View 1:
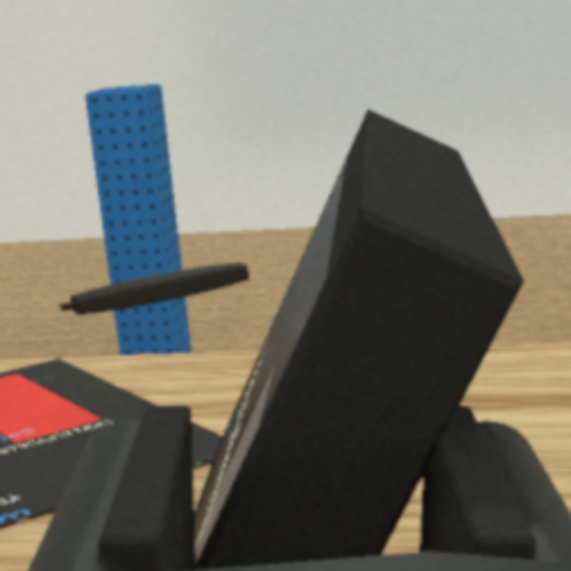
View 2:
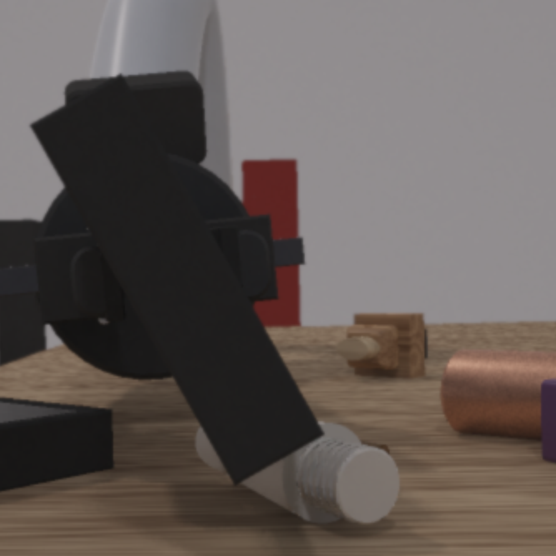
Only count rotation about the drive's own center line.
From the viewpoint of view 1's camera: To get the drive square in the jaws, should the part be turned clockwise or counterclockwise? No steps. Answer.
Counterclockwise

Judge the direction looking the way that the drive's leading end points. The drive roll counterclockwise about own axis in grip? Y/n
No
